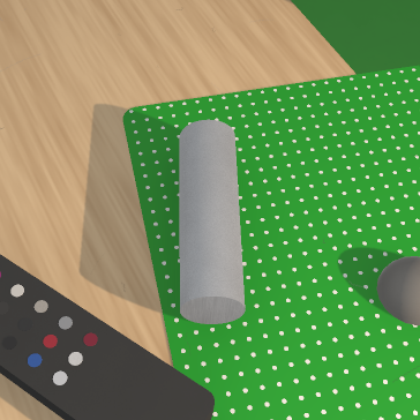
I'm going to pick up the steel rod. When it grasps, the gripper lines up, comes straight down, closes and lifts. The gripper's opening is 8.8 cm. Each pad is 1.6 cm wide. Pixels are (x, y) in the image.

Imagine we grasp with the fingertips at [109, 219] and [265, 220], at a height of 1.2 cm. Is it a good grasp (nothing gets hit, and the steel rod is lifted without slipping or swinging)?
Yes
